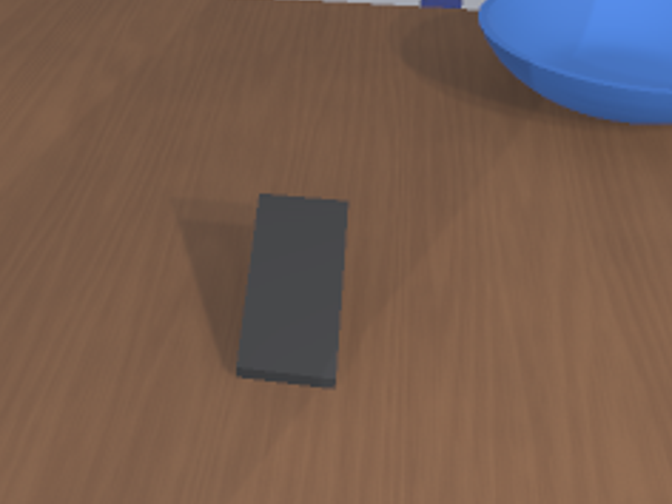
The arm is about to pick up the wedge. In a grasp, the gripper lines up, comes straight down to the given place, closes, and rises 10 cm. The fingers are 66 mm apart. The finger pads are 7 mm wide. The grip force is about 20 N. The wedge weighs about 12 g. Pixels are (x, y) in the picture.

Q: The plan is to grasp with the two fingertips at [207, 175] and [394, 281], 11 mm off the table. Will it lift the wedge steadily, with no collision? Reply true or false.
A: false
